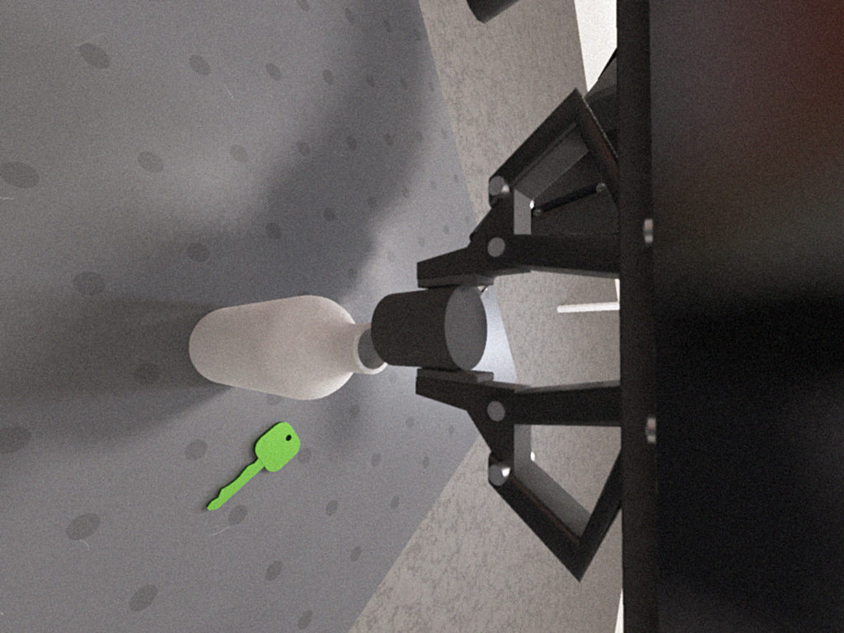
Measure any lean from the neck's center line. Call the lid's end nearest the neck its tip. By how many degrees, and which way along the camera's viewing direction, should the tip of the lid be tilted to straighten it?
3° away from the camera
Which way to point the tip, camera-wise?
Away from the camera.
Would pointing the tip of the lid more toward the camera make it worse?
Yes
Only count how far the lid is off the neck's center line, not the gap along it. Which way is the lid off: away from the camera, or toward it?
away
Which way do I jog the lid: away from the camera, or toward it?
toward
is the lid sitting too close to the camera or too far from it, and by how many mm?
too far from the camera, 2 mm
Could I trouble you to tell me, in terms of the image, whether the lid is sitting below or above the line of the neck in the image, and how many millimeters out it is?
Above, 6 mm
